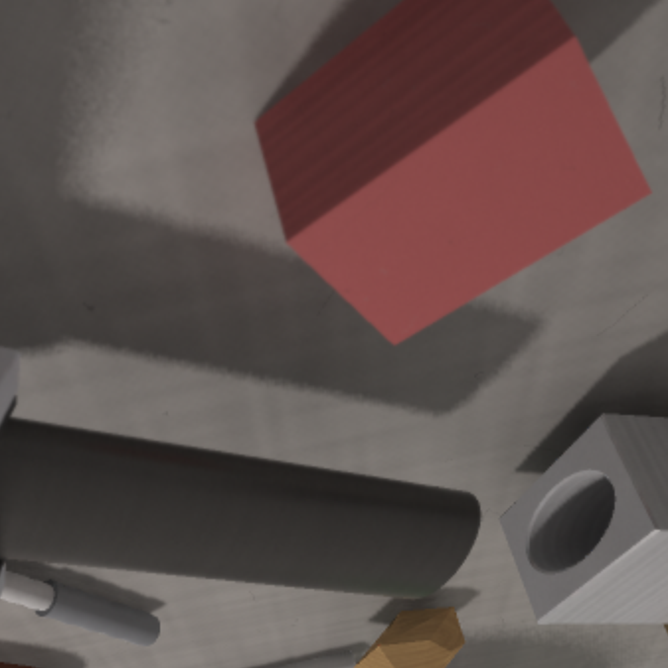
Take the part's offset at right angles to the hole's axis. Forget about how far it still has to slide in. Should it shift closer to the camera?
No

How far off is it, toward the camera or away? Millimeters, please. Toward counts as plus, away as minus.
+2.3 mm

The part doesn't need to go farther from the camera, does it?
Yes, it does.

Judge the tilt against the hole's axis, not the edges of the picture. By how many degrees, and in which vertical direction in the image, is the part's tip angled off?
5° down

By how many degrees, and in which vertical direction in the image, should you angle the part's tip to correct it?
5° up

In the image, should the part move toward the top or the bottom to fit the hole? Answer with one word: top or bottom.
top

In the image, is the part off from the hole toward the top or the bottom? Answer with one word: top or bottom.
bottom

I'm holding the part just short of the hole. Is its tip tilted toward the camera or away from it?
Away from the camera.

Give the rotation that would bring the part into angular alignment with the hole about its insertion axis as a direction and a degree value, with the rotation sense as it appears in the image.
clockwise 7 deg

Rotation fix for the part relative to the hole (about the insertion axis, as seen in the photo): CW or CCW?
CW
